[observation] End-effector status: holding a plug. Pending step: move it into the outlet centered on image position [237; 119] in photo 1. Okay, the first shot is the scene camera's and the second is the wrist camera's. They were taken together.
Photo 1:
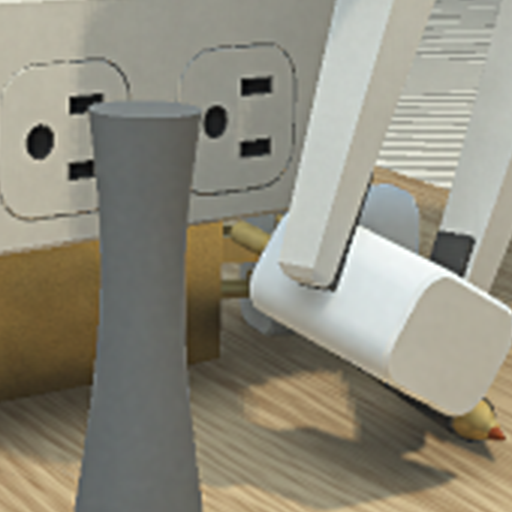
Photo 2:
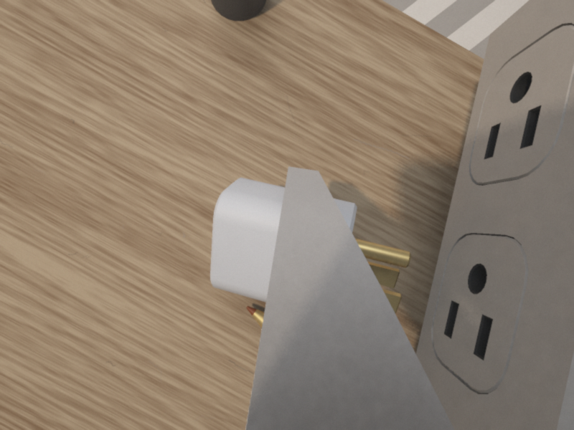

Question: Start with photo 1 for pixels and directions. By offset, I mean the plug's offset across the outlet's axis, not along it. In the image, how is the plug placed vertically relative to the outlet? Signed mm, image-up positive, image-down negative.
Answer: -23.0 mm
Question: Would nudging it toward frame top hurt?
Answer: No
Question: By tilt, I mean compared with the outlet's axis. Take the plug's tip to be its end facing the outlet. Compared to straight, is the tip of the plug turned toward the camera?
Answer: Yes
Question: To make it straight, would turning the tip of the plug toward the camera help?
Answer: No
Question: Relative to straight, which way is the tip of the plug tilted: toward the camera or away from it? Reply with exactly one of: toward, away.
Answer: toward
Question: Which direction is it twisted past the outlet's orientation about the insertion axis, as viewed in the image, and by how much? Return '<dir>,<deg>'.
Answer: clockwise,28
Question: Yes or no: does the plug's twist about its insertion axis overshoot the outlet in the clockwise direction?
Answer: Yes
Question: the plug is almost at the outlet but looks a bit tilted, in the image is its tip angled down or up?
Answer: its tip is angled up.
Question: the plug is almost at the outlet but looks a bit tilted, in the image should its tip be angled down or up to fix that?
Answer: its tip should be angled down.
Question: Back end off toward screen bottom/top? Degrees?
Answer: Toward screen bottom, 11°
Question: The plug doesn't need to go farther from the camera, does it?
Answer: No, it doesn't.
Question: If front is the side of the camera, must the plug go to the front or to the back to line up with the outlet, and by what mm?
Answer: To the front, 5.4 mm.
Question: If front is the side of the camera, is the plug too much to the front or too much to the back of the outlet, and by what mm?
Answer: Too much to the back, 5.4 mm.
